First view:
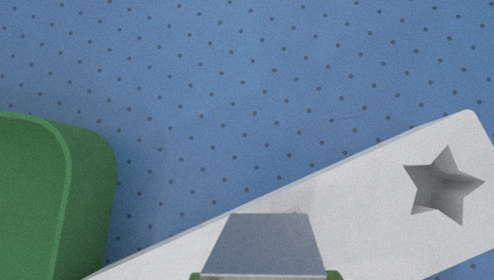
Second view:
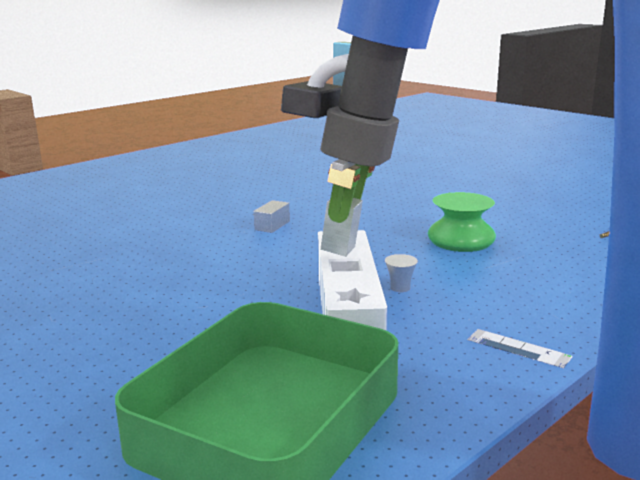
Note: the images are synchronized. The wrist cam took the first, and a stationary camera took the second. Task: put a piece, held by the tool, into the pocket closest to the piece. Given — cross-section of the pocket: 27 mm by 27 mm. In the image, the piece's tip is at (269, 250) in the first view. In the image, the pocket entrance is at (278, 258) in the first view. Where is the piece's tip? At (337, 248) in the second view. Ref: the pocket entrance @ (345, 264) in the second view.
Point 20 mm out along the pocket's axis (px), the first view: (278, 272)
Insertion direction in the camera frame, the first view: [0.08, 0.11, 0.99]
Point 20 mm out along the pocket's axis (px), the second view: (345, 245)
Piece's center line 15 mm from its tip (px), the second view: (340, 234)
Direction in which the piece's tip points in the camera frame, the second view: [-0.13, 0.90, 0.41]
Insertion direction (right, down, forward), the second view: [0.01, 0.93, 0.36]
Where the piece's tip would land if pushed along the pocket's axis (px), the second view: (337, 265)
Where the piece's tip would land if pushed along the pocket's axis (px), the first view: (270, 241)
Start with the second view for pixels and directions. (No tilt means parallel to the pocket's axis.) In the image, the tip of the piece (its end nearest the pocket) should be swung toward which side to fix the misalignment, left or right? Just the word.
right
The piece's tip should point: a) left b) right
b
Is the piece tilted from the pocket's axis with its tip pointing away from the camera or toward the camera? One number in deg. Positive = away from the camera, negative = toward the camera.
3
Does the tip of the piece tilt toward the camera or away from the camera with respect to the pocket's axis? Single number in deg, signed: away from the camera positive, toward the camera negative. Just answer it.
3
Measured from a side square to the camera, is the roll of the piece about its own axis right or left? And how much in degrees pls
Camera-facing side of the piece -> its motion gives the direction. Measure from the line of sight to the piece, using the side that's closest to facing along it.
Left, 16 deg
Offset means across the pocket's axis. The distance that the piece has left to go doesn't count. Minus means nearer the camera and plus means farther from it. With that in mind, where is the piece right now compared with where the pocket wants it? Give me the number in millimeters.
-1 mm
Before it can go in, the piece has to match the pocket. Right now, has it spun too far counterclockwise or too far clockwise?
clockwise
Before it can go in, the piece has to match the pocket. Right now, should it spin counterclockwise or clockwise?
counterclockwise
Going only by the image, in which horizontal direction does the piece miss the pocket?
Leftward
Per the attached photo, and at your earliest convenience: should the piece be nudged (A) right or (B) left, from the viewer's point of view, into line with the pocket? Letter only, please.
A
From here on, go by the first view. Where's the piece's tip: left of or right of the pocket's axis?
Left
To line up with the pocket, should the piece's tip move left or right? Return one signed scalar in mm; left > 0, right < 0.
-3
